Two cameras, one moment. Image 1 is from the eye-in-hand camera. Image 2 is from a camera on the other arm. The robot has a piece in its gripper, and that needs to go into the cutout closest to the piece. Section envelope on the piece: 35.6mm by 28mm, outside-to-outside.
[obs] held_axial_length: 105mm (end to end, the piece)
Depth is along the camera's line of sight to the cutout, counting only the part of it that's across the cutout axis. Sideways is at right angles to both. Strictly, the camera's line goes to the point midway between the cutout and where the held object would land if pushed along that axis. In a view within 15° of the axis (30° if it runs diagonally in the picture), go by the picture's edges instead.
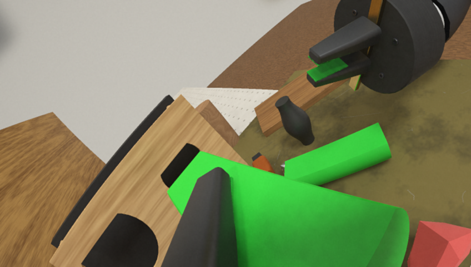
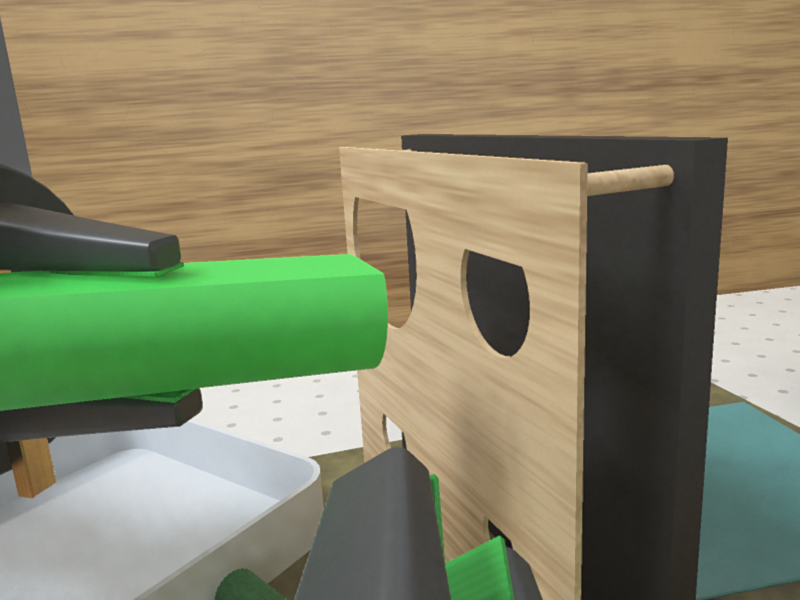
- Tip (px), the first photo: (196, 182)
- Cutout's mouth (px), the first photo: (184, 168)
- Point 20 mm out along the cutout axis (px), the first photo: (194, 173)
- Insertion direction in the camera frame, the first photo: [-0.55, -0.02, 0.84]
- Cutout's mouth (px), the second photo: (492, 293)
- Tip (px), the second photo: (366, 301)
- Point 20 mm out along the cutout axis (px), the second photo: (427, 305)
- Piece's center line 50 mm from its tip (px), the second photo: (166, 316)
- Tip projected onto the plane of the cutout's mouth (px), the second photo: (482, 281)
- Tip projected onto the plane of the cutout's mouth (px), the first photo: (176, 171)
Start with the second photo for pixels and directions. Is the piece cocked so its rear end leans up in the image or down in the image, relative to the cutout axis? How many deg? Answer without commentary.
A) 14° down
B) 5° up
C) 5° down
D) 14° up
B
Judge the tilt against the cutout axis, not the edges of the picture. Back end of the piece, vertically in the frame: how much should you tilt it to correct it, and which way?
5°, down
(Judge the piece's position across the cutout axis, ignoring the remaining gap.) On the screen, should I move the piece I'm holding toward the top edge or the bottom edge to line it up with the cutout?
bottom
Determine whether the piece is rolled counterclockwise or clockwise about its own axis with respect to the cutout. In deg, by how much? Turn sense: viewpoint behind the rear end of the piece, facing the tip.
0°
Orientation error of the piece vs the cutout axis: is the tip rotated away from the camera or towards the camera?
Towards
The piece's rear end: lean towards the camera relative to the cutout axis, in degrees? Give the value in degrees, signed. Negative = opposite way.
-3
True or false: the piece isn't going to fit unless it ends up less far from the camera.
True
